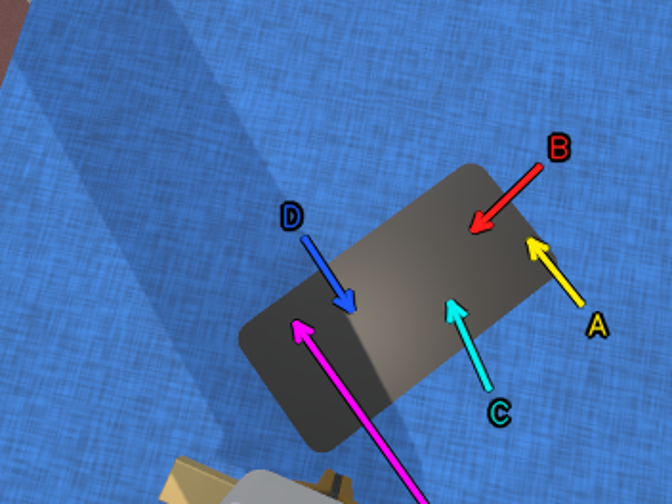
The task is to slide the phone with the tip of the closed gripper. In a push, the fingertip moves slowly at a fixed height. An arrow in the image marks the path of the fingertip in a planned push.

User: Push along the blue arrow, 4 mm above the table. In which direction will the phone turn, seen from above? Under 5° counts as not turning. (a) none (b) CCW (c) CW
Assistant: b
